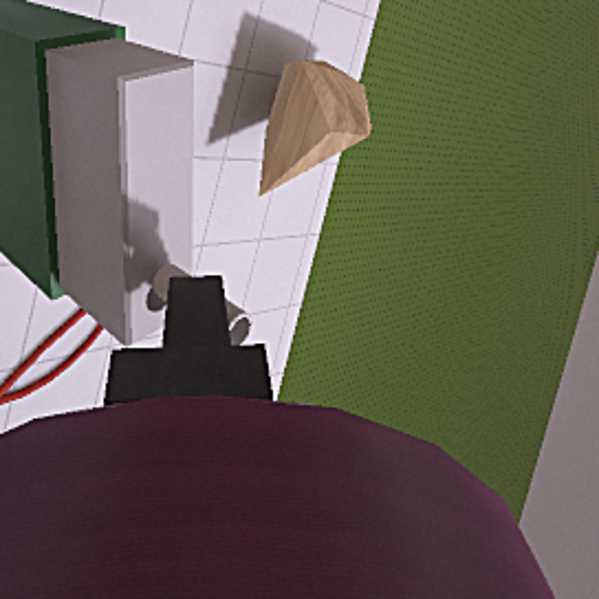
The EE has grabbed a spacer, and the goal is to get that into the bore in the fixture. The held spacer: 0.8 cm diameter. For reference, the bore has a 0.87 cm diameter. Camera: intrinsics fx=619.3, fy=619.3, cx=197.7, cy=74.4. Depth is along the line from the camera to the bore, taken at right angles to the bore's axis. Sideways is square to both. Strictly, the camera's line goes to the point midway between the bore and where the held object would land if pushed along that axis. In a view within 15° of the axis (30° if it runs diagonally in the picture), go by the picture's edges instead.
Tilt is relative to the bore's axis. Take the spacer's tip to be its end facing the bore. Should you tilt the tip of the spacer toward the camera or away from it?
toward

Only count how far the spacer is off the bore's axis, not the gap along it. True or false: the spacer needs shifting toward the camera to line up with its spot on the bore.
False

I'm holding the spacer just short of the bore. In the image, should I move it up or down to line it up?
down

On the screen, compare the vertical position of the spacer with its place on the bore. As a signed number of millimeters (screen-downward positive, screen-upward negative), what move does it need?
+3.7 mm
